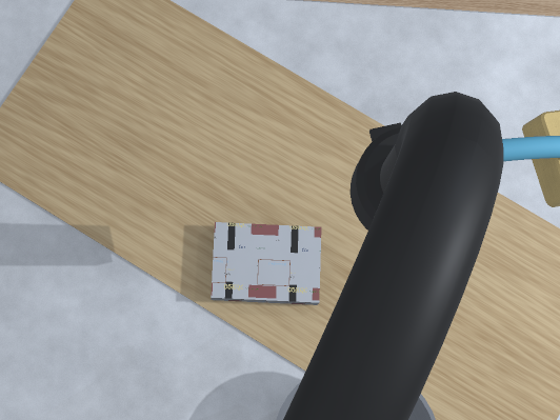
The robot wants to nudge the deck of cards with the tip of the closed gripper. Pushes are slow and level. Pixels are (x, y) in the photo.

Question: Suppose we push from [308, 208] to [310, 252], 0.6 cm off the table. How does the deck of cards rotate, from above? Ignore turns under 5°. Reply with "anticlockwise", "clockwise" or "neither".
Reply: clockwise
